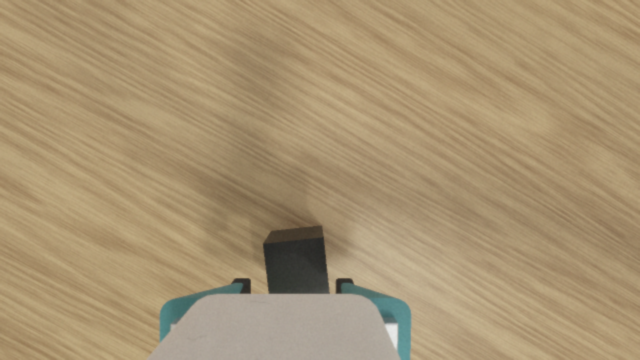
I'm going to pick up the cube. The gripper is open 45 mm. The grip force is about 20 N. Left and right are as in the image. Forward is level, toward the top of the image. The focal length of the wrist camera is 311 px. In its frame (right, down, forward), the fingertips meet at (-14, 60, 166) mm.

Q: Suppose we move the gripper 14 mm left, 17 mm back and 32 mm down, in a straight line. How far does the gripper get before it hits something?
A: About 28 mm

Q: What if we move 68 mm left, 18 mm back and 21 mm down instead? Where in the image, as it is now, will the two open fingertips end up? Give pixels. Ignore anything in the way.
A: (144, 309) and (220, 309)

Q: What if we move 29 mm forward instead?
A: (250, 239) and (335, 239)

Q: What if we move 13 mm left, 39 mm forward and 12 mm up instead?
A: (219, 223) and (311, 224)

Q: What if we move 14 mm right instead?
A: (278, 292) and (362, 292)

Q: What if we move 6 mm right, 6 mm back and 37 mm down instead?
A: (272, 278) and (340, 278)

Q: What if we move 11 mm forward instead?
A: (250, 272) and (335, 272)

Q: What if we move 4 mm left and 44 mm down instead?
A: (258, 265) and (325, 265)
